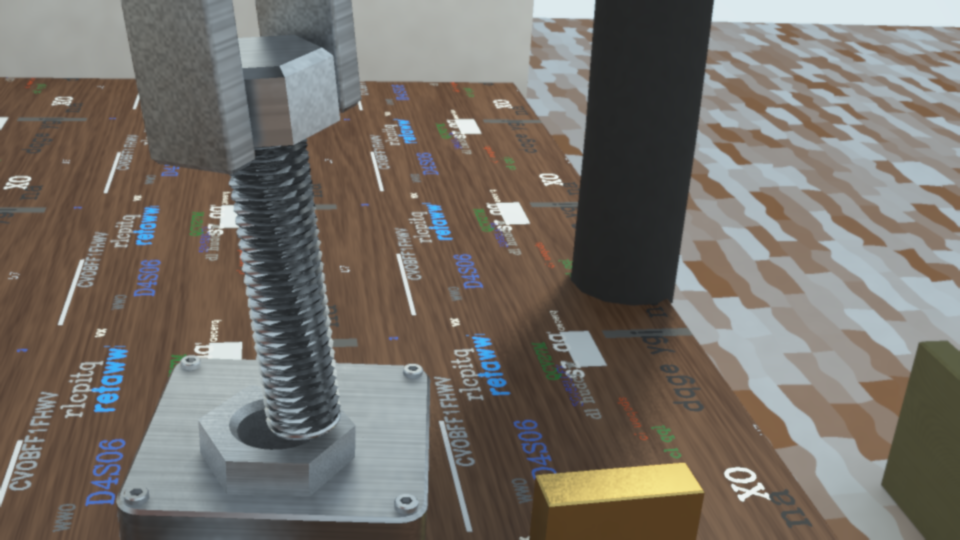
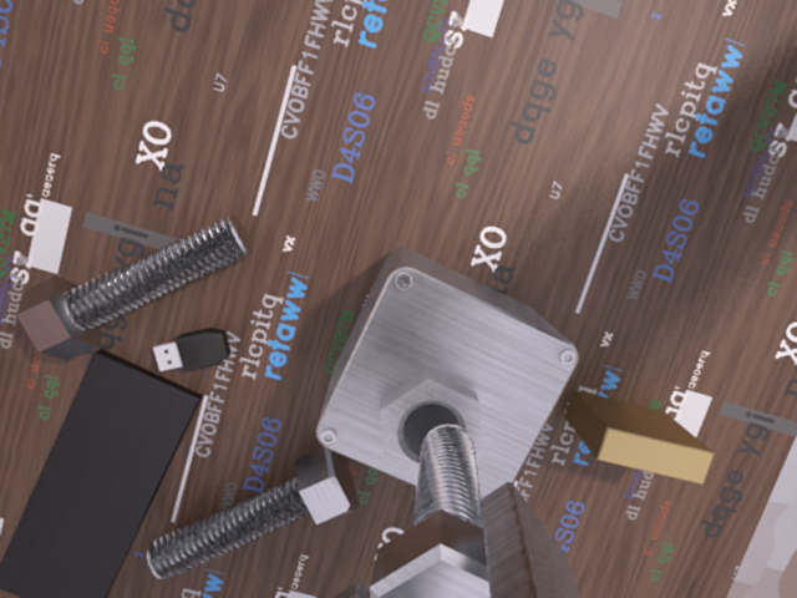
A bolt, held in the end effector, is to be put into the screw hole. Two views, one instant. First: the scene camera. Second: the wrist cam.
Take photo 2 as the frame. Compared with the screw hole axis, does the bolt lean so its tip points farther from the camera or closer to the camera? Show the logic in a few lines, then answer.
If it were straight, the bolt would be seen about 25° from end-on
It's seen about 22° from end-on
Its rear end leans 25 - 22 = 3° closer to the camera, so its tip points farther from the camera
So: farther

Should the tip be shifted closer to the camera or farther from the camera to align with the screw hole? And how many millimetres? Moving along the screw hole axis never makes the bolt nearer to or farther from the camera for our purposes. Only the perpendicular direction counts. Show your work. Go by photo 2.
Photo 2: tip at [448, 448], screw hole at [431, 433]
Photo 1: tip at [304, 420], screw hole at [277, 422]
Let g be the gap along the axis, d the offset away from photo 2's camera, and s the offset to the right in photo 2
s ≈ 4.9 mm
In photo 2 it looks 6.4 mm out along the axis: 0.39 g + 0.92 d - 0.02 s = 6.4
In photo 1 it looks 0.2 mm out along the axis: 0.83 g - 0.48 d + 0.27 s = 0.2
Solving: g = 2.2 mm, d = 6.1 mm
So: closer, 6.1 mm

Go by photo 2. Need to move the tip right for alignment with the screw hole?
no

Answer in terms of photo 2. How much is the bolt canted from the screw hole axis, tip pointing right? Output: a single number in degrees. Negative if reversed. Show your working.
Tip at [448, 448]
50 mm back along its center line: [448, 515]
If it were straight, that would be at [465, 521]
The difference has a component of 16.2 px left
At about 3.51 px/mm, that's 16.2 / 3.51 = 4.6 mm
Its rear end leans asin(4.6 / 50) = 5° that way, so its tip points right
So: 5
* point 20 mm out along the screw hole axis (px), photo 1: [275, 357]
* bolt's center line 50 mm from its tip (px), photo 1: [280, 250]
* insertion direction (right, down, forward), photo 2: [-0.04, -0.18, 0.98]
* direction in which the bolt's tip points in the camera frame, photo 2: [0.06, -0.14, 0.99]
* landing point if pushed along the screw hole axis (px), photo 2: [448, 446]
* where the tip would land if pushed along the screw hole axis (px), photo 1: [304, 427]

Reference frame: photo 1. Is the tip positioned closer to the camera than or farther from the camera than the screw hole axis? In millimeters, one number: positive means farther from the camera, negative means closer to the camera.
-3.0

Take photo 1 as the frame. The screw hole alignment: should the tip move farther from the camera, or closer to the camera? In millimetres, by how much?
farther, 3.0 mm
